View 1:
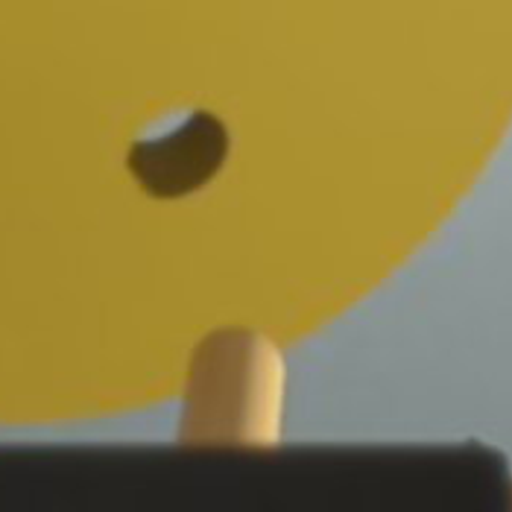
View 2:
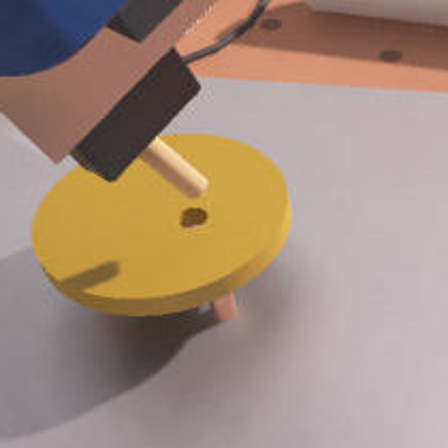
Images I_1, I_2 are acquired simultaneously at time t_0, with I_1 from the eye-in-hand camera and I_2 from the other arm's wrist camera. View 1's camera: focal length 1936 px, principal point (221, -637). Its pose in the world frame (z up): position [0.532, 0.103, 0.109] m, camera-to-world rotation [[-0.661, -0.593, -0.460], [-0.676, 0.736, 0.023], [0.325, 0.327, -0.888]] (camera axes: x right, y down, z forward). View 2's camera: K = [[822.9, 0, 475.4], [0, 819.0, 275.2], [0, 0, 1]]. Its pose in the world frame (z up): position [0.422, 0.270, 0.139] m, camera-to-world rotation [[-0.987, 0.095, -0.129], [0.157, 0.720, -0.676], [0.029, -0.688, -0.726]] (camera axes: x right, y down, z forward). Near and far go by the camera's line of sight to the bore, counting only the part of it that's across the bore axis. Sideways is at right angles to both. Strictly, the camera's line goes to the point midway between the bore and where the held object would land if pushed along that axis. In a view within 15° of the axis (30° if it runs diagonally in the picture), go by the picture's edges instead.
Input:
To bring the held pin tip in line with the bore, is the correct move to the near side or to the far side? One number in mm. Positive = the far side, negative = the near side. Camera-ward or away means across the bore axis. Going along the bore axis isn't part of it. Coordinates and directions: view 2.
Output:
4.4
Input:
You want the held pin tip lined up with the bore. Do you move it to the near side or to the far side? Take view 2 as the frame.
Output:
Far side
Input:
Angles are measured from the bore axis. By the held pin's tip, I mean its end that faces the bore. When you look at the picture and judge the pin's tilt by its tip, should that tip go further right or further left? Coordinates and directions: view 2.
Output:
The tip should go further left.
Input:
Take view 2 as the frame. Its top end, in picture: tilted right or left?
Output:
left
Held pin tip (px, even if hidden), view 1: (236, 361)
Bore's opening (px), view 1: (177, 154)
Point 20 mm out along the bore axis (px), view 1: (306, 444)
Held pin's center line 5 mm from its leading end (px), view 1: (228, 423)
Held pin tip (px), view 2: (199, 190)
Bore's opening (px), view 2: (192, 217)
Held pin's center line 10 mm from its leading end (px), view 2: (162, 159)
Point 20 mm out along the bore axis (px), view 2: (168, 138)
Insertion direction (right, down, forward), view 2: [-0.03, 0.69, 0.73]
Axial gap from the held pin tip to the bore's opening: 10.0 mm
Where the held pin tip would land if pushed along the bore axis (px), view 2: (210, 228)
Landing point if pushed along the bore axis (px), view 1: (179, 226)
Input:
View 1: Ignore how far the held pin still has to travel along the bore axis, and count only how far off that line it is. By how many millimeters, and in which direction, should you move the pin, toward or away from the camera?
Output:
4.9 mm toward the camera
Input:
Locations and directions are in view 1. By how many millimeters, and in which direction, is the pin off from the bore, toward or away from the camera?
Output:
4.9 mm away from the camera
